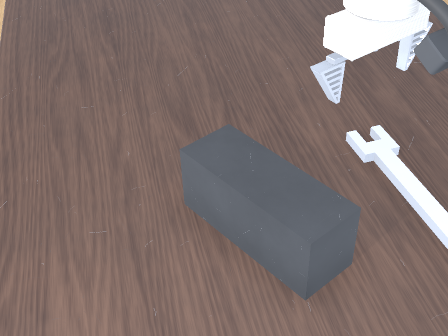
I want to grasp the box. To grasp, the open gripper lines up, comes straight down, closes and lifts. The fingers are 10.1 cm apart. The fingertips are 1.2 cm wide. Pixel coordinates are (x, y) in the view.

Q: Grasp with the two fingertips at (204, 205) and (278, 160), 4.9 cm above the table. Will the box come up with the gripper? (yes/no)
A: yes
